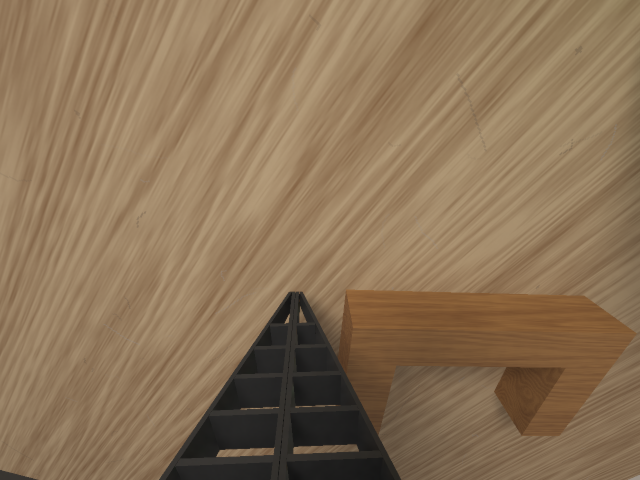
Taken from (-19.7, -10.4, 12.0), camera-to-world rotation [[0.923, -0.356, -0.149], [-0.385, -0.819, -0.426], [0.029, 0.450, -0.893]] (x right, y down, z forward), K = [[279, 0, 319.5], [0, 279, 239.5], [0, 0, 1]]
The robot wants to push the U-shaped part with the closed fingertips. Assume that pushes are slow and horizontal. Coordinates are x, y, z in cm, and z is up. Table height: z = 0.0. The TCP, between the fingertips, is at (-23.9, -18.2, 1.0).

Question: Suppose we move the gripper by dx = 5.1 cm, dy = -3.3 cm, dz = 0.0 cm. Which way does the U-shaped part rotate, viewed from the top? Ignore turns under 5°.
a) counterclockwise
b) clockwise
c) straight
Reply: b

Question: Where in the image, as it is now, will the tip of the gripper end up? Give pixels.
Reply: (413, 313)

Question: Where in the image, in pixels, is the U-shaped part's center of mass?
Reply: (464, 354)

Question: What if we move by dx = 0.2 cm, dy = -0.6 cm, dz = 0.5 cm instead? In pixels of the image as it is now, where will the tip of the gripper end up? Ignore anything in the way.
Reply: (305, 313)

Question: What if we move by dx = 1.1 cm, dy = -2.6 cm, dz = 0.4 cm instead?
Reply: (336, 334)

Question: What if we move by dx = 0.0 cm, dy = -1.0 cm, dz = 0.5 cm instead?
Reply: (304, 320)

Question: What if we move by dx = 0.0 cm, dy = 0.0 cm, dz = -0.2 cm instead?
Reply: (296, 295)

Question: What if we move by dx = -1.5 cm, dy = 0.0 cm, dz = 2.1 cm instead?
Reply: (262, 340)

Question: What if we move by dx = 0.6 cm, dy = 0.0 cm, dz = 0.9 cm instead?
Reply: (307, 307)
